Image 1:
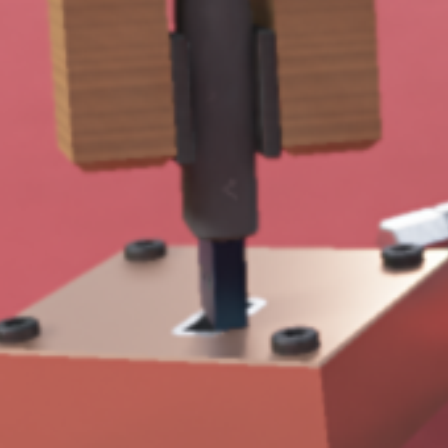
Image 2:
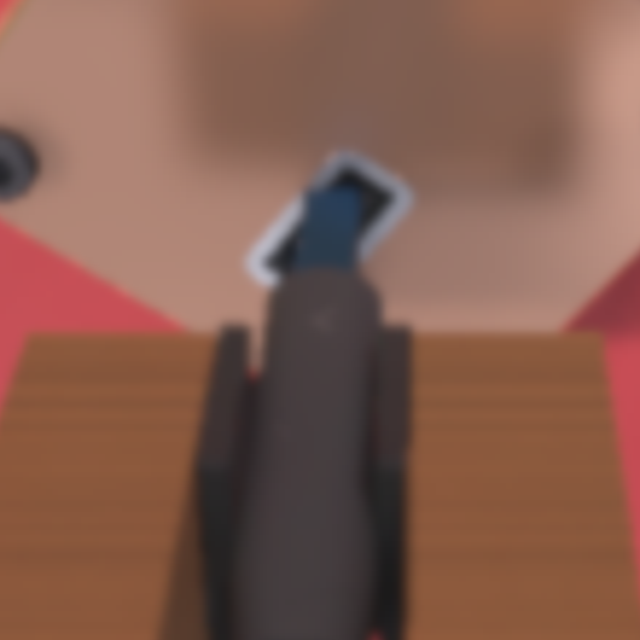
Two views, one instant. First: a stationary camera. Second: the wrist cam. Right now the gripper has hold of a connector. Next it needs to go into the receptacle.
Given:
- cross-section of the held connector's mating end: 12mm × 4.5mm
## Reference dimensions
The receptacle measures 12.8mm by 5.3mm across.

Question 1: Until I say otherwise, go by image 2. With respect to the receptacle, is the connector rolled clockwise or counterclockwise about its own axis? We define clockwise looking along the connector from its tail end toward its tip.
Counterclockwise

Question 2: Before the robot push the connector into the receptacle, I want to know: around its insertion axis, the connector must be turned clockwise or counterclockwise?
Clockwise

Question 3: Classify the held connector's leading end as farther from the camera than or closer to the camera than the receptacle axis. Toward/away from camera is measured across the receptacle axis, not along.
Farther

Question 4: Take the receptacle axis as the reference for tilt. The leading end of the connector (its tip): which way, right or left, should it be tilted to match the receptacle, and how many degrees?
Right, 4°

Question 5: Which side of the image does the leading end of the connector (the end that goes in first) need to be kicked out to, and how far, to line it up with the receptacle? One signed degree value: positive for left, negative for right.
-4°
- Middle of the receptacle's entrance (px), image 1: x=219, y=317
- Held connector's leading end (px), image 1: x=224, y=317
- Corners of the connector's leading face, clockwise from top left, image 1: x=199, y=306, x=233, y=303, x=250, y=328, x=215, y=331
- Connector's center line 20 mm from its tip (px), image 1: x=218, y=167
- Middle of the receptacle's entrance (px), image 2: x=328, y=231
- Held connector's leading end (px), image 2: x=333, y=248
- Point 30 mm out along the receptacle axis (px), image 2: x=276, y=484
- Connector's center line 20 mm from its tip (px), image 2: x=321, y=409
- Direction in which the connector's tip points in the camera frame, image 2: [0.00, -0.55, 0.84]
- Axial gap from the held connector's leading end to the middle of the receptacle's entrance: 0.3 mm
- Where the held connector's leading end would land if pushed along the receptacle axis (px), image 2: x=334, y=246
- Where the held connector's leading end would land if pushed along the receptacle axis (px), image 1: x=224, y=319
